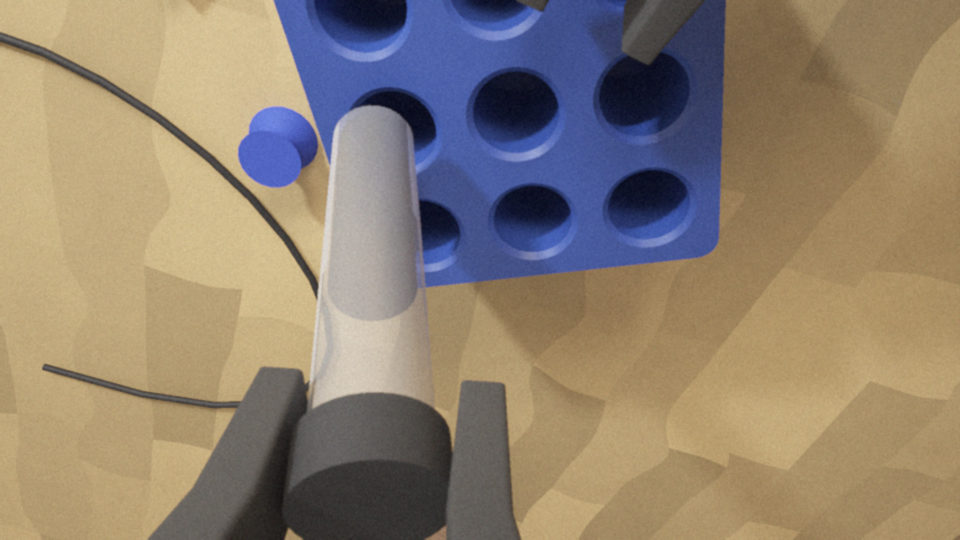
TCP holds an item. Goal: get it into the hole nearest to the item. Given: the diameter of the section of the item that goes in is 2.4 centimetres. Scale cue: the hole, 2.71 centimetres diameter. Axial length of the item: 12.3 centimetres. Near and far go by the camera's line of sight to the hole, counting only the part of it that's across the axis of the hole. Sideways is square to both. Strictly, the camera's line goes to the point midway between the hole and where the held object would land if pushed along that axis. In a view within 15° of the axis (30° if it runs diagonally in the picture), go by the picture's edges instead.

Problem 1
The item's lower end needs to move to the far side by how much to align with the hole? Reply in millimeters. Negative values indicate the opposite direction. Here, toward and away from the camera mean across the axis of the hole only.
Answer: +1.0
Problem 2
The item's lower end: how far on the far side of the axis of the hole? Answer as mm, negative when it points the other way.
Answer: -1.0
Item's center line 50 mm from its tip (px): (373, 241)
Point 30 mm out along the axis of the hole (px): (376, 178)
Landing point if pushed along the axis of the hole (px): (380, 124)
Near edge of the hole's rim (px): (409, 97)
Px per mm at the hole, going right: 3.2
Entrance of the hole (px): (393, 134)
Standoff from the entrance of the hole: 11.4 mm
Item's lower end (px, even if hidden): (373, 140)
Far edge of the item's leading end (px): (362, 168)
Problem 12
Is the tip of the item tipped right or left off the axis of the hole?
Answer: Left
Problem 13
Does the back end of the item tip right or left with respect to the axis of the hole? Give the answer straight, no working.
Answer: Right
